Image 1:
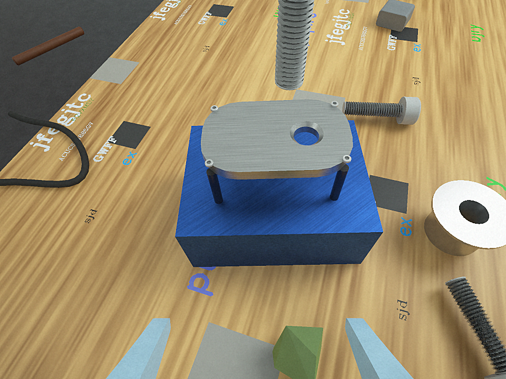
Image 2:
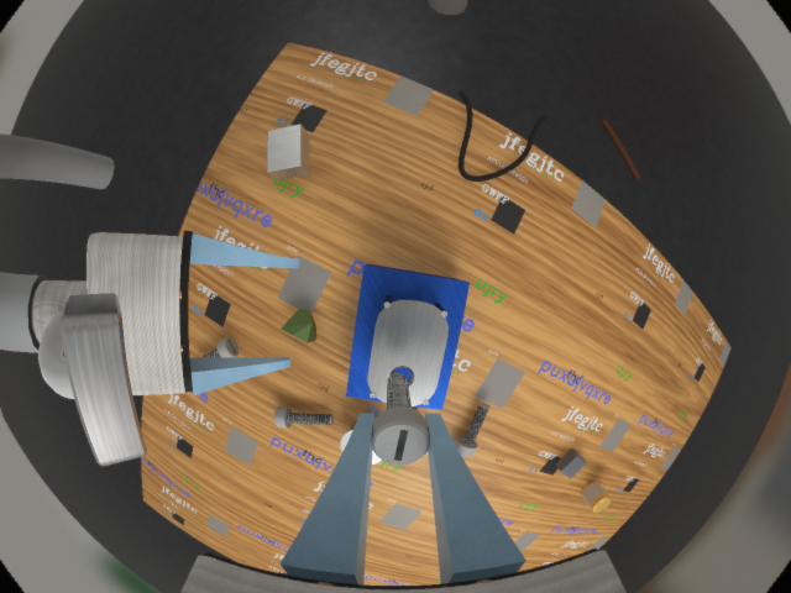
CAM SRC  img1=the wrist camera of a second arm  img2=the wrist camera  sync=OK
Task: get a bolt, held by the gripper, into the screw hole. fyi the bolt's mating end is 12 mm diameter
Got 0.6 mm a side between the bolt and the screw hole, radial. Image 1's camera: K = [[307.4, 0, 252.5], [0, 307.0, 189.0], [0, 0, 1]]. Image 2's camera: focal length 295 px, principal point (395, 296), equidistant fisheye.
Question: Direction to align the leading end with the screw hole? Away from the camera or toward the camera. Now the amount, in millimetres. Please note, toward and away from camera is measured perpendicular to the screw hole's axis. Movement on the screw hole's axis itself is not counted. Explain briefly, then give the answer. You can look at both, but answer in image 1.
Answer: Image 1: leading end at (288, 81), screw hole at (306, 133)
Image 2: leading end at (397, 381), screw hole at (402, 377)
Let g be the gap along the axis, d the offset away from image 1's camera, and s the offset to the right in image 1
s ≈ -10.4 mm
In image 1 it looks 19.5 mm out along the axis: 0.7 g + 0.71 d + 0.03 s = 19.5
In image 2 it looks -2.7 mm across the axis (right is positive): 0.93 d - 0.37 s = -2.7
Solving: g = 35.4 mm, d = -7.0 mm
Answer: away, 7.0 mm
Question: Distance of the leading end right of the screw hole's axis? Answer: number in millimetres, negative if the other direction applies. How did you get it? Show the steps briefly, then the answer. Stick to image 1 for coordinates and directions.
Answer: Leading end at (288, 81), screw hole at (306, 133)
Gap along the axis ≈ 35.7 mm
Pushed straight in, it lands at (285, 141)
Its miss has a component of 20.6 px left
Scale that way ≈ 1.98 px/mm
Offset = 20.6 / 1.98 = 10.4 mm
Answer: -10.4
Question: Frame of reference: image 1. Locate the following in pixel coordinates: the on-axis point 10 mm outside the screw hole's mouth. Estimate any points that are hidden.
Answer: (308, 118)
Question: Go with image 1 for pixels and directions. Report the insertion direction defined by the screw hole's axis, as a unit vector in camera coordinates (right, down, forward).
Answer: [0.04, 0.55, 0.83]
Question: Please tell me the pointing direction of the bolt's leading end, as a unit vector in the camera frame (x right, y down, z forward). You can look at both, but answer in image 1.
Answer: [0.02, 0.57, 0.82]
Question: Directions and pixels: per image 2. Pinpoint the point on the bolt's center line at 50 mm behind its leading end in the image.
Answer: (400, 431)
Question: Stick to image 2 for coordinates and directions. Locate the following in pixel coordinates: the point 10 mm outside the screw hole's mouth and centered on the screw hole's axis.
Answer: (402, 383)
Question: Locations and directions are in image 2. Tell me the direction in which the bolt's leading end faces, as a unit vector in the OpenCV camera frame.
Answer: [-0.01, -0.15, 0.99]
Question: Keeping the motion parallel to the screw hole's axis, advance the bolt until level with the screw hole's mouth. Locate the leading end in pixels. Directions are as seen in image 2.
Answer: (397, 361)
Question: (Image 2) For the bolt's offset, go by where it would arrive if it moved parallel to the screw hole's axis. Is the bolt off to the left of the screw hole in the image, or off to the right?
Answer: It's off to the left.
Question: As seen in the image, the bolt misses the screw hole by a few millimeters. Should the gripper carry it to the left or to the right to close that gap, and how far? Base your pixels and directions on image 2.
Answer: To the right, 2.9 mm
